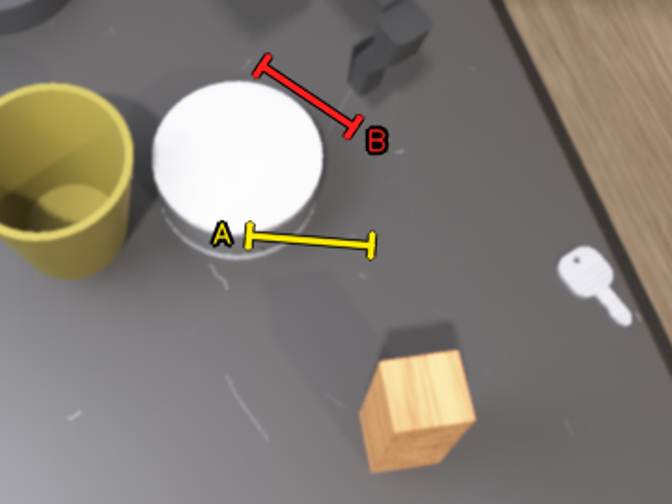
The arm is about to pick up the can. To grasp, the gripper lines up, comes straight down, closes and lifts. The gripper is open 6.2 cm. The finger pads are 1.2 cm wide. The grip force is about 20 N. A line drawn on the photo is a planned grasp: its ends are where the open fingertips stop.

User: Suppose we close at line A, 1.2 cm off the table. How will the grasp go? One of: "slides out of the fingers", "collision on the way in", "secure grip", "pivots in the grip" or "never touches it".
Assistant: collision on the way in
